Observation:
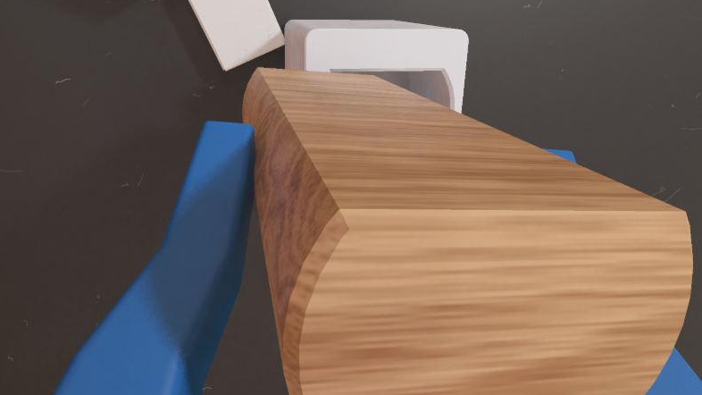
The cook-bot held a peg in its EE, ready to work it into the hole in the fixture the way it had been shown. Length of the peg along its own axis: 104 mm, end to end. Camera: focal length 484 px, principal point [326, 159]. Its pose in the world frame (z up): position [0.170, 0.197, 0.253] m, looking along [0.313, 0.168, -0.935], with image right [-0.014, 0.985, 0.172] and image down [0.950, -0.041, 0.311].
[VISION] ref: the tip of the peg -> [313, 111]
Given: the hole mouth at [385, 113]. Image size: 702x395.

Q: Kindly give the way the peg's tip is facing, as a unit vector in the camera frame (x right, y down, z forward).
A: [-0.20, -0.29, 0.94]

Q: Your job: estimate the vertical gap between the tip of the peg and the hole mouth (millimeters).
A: 2.8 mm

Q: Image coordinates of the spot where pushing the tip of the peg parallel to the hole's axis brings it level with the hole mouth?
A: [311, 109]

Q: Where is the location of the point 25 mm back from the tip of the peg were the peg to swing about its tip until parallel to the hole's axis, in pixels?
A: [328, 133]

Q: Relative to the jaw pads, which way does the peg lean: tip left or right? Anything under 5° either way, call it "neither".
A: left

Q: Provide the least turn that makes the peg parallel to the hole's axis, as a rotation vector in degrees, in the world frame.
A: [1, 1, 0]

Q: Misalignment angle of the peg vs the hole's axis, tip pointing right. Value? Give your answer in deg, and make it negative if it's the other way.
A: -1

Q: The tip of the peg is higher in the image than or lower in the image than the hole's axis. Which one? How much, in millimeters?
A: higher, 2.2 mm

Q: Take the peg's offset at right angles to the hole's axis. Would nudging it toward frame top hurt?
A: Yes

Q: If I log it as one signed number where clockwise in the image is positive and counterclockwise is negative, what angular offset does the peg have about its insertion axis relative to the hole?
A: 5°

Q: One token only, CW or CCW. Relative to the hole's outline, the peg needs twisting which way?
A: CCW

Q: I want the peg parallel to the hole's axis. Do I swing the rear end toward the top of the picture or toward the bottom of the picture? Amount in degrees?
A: down, 1°

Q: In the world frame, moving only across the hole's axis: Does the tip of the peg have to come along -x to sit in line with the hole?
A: no

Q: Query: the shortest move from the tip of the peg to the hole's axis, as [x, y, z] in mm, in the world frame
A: [1.8, 22.8, 0.0]

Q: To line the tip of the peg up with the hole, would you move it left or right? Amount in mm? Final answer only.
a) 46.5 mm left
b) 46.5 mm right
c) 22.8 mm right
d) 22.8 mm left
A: c

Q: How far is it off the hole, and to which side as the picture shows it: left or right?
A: 22.8 mm to the left

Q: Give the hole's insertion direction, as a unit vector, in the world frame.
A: [0.00, 0.00, -1.00]
